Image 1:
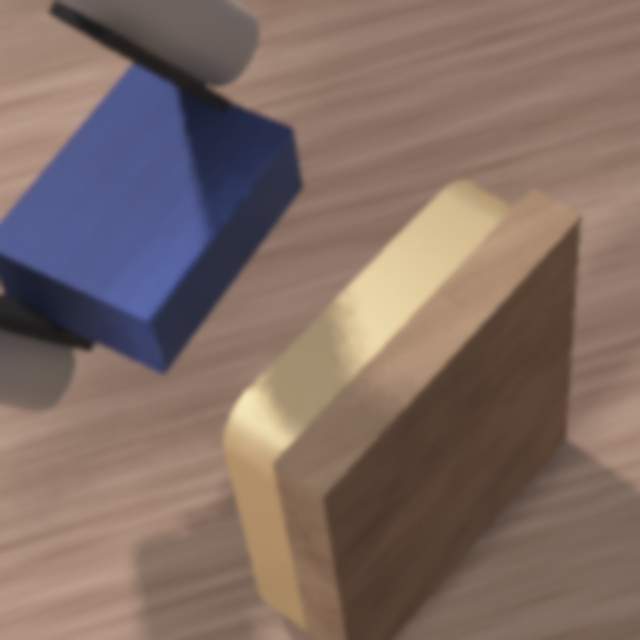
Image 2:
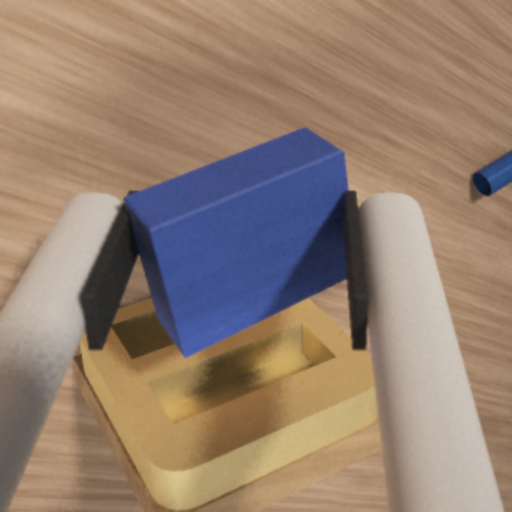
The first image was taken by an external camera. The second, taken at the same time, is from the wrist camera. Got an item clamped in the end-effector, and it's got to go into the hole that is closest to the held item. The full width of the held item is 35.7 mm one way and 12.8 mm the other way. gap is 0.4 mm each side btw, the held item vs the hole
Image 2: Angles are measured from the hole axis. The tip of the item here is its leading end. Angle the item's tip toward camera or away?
toward
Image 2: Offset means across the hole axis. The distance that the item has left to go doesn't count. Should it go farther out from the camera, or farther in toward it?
Farther out from the camera, 7 mm.
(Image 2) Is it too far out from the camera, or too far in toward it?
Too far in toward the camera, 7 mm.
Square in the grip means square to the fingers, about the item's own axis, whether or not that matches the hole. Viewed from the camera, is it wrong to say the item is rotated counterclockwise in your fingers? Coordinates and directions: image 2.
No
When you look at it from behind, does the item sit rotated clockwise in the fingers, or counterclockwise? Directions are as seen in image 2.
counterclockwise
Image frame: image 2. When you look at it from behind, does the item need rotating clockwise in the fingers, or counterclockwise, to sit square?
clockwise
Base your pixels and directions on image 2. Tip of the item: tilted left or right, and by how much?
Right by 8°
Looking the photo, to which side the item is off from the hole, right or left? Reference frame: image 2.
Right
